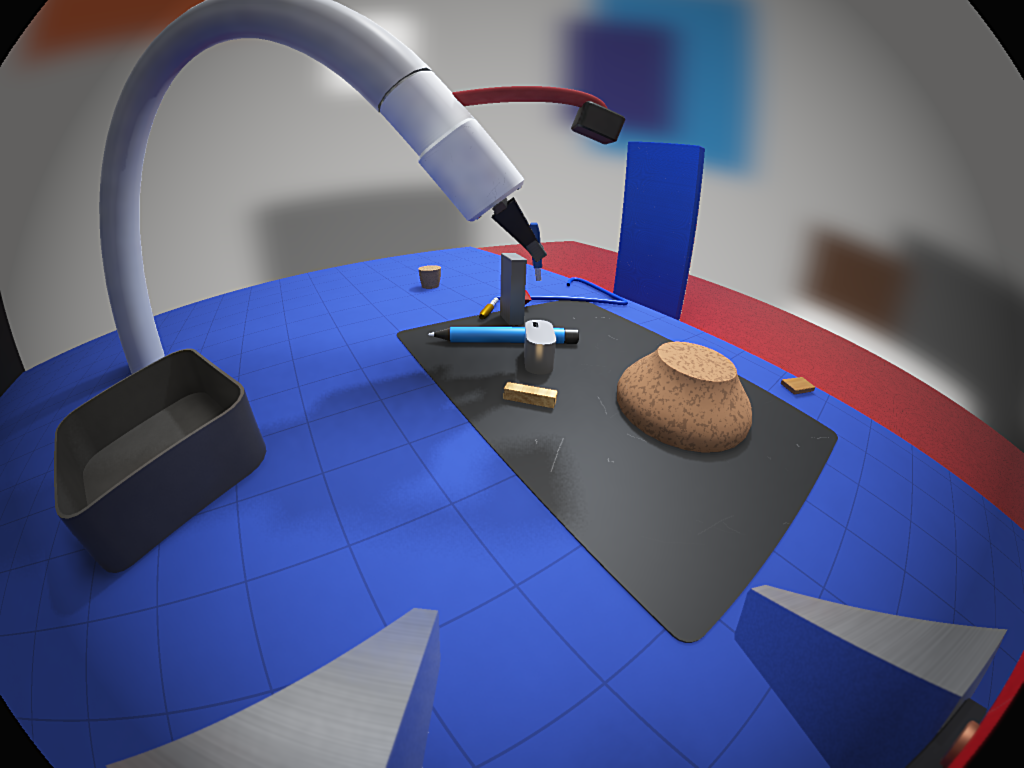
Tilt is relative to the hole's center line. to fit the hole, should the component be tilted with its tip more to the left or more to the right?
left
